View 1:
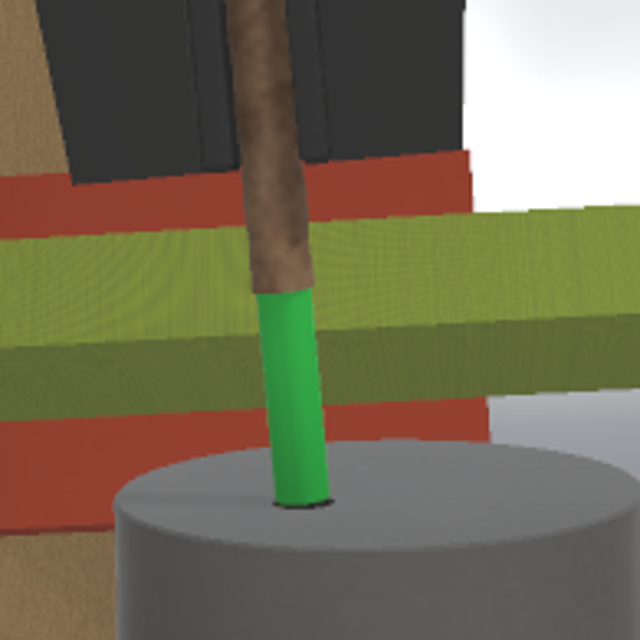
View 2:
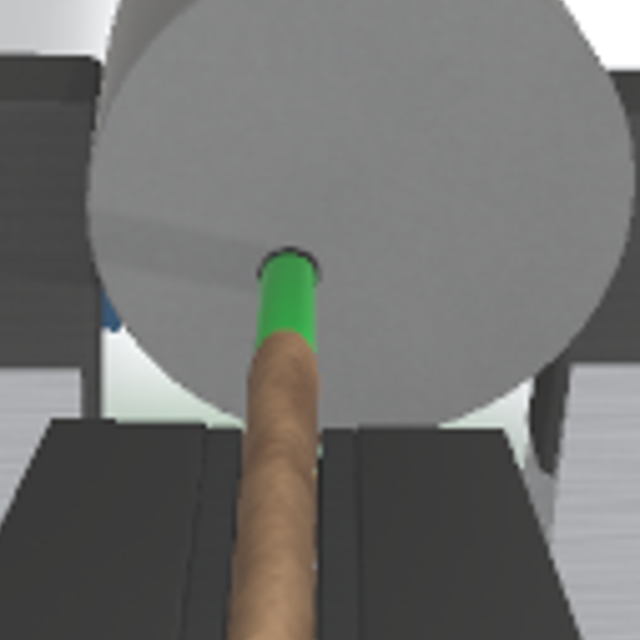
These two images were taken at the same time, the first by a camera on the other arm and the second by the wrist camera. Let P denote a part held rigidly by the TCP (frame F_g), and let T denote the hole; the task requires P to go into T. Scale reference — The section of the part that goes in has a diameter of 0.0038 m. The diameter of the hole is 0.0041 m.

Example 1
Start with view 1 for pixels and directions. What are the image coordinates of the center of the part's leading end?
[302, 498]
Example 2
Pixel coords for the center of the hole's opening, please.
[303, 502]
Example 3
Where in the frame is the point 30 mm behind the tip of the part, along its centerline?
[262, 63]
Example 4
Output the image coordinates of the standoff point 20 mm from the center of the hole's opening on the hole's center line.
[296, 211]
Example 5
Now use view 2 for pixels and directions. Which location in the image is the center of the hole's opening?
[288, 275]
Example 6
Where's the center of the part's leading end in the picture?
[288, 277]
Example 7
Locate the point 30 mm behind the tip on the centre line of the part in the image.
[275, 545]
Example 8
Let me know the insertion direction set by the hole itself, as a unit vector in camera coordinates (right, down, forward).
[-0.16, -0.35, 0.92]
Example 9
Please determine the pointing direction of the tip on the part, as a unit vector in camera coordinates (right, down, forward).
[-0.09, -0.35, 0.93]
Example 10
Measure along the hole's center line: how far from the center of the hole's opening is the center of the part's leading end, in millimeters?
0.3 mm
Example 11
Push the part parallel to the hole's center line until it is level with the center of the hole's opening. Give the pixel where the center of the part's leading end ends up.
[288, 275]
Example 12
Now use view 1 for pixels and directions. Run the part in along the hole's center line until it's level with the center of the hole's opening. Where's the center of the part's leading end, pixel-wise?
[302, 502]
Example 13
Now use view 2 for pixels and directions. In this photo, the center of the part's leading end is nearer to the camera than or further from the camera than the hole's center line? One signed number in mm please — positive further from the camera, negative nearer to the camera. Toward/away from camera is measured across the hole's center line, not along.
0.0
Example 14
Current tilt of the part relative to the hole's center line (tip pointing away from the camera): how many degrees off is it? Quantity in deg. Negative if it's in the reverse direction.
0
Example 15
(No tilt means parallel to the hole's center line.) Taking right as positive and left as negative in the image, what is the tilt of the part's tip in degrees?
4°
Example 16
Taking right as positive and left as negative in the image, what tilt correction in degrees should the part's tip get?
-4°
